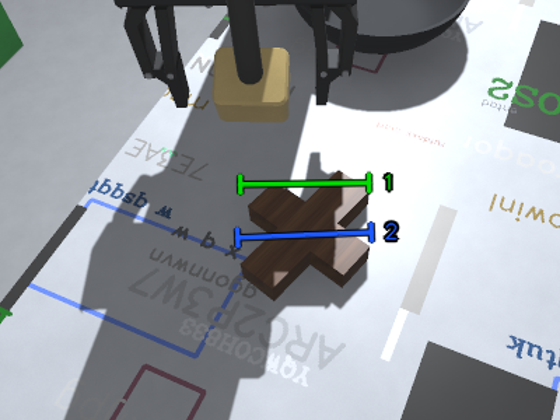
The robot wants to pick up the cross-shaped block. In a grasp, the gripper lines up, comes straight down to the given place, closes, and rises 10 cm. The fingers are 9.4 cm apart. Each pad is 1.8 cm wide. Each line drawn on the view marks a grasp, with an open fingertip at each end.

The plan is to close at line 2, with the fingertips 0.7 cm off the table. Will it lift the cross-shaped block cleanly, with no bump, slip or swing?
Yes
